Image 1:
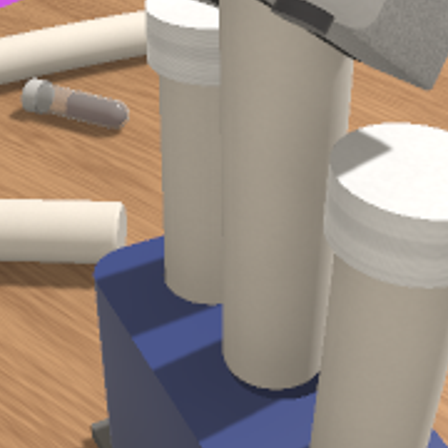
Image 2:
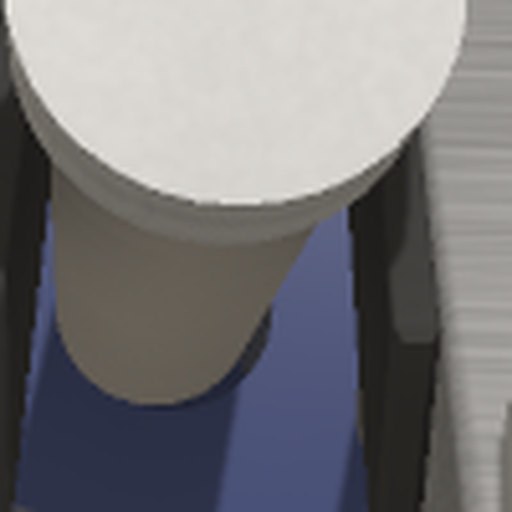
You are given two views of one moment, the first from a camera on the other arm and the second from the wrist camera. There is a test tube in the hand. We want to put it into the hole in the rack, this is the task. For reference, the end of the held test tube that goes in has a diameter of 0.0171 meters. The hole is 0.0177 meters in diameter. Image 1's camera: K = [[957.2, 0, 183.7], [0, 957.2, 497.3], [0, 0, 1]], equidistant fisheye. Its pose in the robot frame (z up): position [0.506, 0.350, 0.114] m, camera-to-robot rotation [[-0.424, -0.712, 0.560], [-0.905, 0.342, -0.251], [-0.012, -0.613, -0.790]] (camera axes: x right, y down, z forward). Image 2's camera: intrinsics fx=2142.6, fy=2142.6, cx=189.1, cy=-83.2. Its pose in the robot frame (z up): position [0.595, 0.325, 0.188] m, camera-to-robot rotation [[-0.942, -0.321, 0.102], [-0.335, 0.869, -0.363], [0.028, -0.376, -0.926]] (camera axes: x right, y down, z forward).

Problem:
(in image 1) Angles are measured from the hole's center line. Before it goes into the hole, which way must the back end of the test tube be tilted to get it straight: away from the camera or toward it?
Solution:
The back end must be tilted 3° away from the camera.
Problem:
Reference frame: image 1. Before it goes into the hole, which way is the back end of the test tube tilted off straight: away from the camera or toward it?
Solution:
The back end is tilted 3° toward the camera.
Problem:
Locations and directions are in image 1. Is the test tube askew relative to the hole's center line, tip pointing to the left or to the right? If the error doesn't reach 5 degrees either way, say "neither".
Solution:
neither
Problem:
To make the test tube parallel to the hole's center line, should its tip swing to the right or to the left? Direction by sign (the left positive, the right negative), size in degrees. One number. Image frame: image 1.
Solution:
1
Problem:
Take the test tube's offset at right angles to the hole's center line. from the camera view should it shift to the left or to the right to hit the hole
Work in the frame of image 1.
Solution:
to the right
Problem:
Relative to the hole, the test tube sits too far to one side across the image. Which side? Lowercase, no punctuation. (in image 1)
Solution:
left
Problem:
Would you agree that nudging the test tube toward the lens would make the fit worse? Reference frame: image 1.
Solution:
No
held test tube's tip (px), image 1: (273, 354)
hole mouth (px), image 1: (280, 361)
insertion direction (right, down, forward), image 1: [0.01, 0.61, 0.79]
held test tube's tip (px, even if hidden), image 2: (154, 305)
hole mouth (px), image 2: (171, 307)
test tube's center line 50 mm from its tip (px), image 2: (183, 189)
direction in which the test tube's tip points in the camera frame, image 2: [-0.05, 0.32, 0.95]
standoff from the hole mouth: 0.6 mm
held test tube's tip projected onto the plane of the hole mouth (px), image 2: (154, 307)
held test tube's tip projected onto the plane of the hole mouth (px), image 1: (273, 357)
